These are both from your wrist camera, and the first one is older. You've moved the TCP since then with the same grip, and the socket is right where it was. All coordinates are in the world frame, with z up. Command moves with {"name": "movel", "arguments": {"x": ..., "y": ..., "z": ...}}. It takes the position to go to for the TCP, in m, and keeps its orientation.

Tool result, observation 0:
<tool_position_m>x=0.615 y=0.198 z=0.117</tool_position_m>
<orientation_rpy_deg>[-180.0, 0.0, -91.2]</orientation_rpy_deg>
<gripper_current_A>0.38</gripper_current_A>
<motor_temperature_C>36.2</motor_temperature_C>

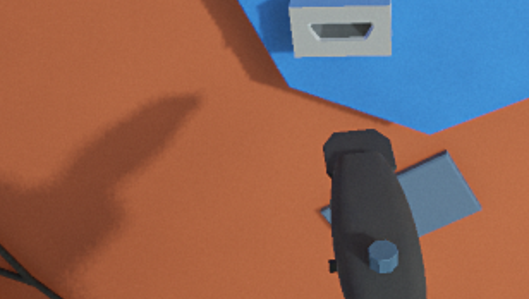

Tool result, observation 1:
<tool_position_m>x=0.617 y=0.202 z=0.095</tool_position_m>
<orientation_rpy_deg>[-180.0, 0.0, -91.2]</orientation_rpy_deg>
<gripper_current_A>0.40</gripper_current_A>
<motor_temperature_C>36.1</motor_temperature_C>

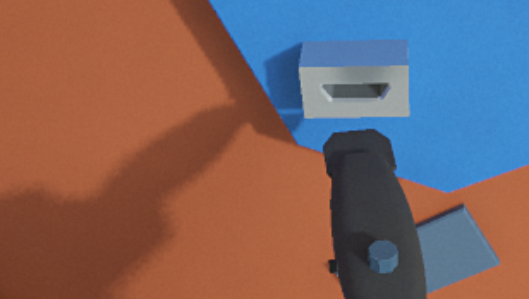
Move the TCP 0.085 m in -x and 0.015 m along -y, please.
{"name": "movel", "arguments": {"x": 0.532, "y": 0.187, "z": 0.095}}

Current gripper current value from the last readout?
0.40 A

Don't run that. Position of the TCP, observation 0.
x=0.615 y=0.198 z=0.117

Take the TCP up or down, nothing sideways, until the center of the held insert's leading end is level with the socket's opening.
{"name": "movel", "arguments": {"x": 0.617, "y": 0.202, "z": 0.085}}
